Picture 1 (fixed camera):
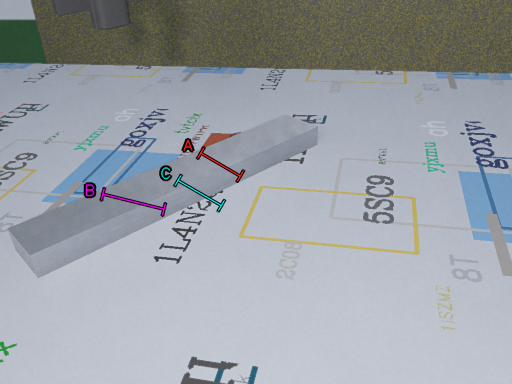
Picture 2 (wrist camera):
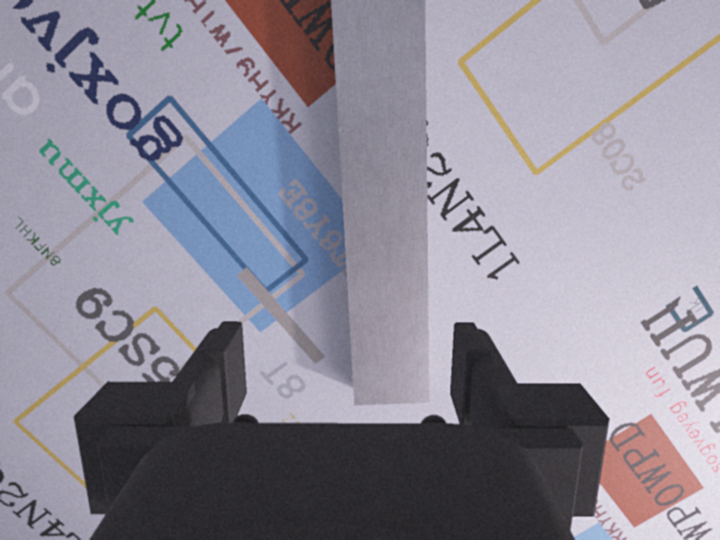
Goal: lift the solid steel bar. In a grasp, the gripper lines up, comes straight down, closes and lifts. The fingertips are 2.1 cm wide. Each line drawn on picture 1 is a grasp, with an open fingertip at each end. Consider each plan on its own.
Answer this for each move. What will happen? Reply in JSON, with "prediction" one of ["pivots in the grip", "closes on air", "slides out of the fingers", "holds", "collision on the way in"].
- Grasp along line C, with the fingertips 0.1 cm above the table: {"prediction": "collision on the way in"}
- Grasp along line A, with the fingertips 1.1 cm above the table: {"prediction": "pivots in the grip"}
